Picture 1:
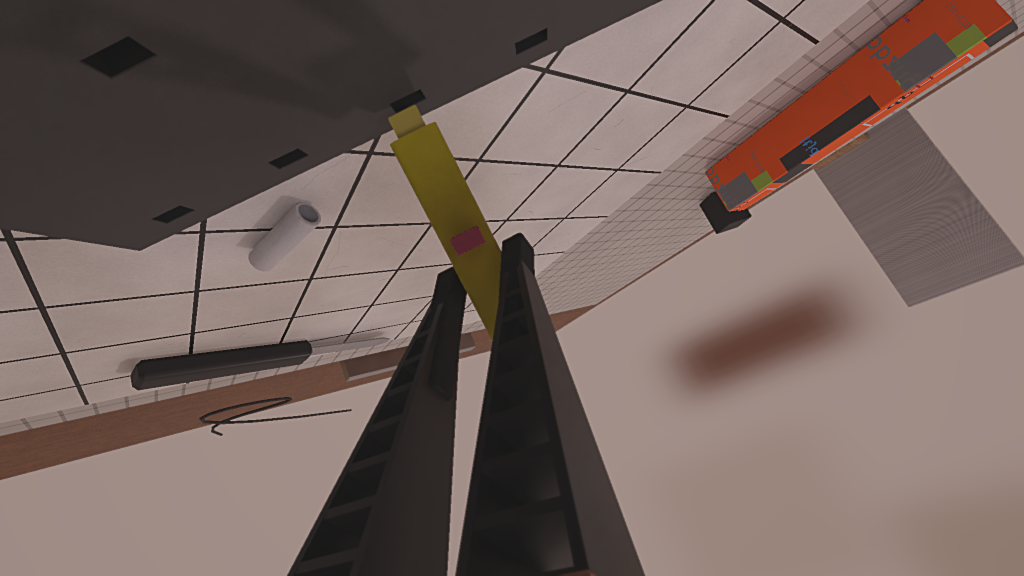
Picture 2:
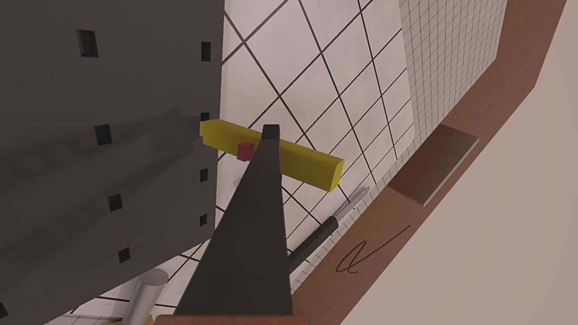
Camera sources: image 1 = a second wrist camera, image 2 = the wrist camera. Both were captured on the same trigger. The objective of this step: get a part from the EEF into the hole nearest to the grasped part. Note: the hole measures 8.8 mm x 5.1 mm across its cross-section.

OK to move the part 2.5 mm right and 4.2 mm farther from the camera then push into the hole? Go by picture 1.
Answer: Not yet. Tilt the part's rear end 3.8 degrees left and 12.5 degrees closer to the camera, pivoting on its tip. Twist it 5.4 degrees counterclockwise, as seen from its rear end. Then make that move, and push it straight in.
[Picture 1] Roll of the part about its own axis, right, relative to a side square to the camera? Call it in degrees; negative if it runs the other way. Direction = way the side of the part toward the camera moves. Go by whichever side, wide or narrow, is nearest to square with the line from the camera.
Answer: -0.3
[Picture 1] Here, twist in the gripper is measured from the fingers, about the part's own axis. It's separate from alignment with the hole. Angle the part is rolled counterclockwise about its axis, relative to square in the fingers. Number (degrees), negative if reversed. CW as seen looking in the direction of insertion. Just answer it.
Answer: -23.4
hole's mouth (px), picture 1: (408, 101)
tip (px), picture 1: (402, 113)
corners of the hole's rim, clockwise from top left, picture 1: (389, 104), (420, 89), (425, 99), (396, 113)
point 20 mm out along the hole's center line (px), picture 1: (437, 168)
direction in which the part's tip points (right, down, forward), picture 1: [-0.45, -0.88, -0.12]
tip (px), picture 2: (202, 128)
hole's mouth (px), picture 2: (205, 120)
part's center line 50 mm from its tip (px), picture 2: (282, 156)
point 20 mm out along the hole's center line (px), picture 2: (226, 133)
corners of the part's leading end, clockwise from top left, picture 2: (200, 121), (205, 120), (205, 134), (199, 135)
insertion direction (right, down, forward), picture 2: [-0.73, -0.41, 0.54]
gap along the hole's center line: 4.8 mm
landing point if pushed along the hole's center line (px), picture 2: (197, 125)
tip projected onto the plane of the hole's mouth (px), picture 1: (395, 96)
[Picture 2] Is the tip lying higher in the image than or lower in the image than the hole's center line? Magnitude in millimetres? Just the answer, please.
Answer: lower, 4.2 mm
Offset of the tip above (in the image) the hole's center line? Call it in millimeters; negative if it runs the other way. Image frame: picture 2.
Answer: -4.2
